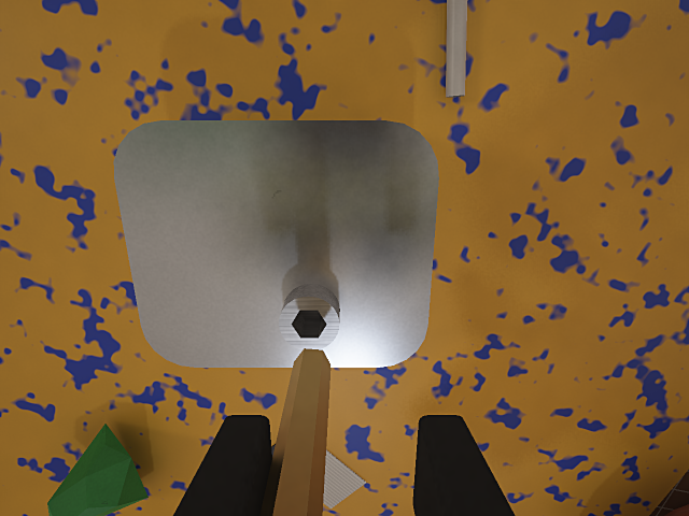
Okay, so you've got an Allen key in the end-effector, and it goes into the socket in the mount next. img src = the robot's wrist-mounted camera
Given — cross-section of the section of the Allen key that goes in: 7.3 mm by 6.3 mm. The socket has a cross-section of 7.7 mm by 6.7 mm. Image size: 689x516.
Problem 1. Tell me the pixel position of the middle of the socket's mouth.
[309, 324]
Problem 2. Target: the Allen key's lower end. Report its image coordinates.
[312, 362]
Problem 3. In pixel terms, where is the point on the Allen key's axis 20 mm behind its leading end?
[302, 438]
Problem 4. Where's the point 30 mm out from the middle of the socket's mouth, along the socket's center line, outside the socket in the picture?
[291, 421]
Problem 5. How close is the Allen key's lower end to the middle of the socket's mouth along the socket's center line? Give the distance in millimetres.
9.4 mm
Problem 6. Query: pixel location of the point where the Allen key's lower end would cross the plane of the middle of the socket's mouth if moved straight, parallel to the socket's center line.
[316, 338]
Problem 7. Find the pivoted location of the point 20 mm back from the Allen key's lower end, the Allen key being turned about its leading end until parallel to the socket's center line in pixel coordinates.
[302, 438]
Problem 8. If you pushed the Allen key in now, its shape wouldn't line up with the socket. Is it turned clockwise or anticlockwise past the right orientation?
It's turned clockwise past it.
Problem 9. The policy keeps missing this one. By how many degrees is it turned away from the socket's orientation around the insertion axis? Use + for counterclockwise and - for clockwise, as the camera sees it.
-5.4°
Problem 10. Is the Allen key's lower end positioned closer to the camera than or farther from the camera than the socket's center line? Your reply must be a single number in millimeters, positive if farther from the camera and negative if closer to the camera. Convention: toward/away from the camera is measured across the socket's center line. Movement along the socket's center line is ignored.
3.1
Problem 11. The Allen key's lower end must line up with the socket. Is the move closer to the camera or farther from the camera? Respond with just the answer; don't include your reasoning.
closer
